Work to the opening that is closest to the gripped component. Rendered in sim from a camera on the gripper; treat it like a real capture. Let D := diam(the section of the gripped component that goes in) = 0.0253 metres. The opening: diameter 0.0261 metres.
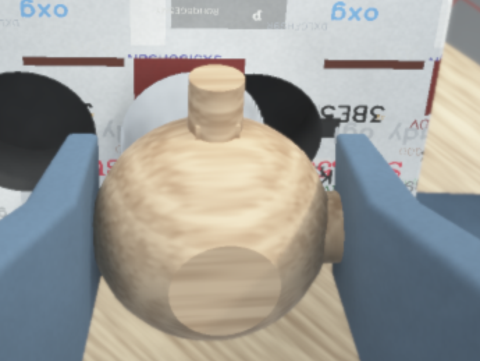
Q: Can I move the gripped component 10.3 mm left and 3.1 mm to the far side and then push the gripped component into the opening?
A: No. That move goes the wrong way. Tilt the gripped component's back end 5.2° left and 3.6° to the far side, pivoting on its tip. Shift the gripped component 10.3 mm right and 3.1 mm to the far side. Then push it straight in.
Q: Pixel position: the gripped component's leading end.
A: [191, 132]
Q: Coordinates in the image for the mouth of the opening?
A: [249, 135]
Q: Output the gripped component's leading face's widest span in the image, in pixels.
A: 135 px
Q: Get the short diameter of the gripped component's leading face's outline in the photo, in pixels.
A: 116 px
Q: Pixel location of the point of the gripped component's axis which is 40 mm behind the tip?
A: [224, 289]
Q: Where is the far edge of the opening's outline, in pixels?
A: [254, 192]
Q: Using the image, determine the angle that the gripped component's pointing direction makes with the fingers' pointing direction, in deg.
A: 12.9°
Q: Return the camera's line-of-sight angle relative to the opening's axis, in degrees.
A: 35.9°
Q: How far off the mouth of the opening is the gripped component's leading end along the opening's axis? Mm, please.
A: 1.8 mm
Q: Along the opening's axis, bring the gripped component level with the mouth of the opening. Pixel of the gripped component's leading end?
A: [191, 127]
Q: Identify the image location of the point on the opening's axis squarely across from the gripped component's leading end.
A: [250, 141]
